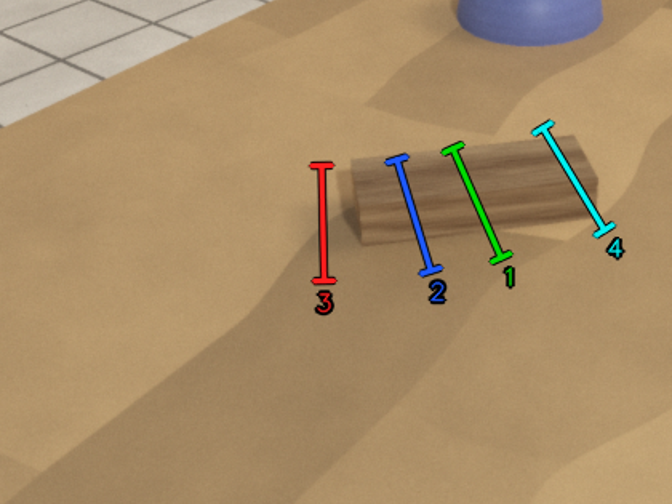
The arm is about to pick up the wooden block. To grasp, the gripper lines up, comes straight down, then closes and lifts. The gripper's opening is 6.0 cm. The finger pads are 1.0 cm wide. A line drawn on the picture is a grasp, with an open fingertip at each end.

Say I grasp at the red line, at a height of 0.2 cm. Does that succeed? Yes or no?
No
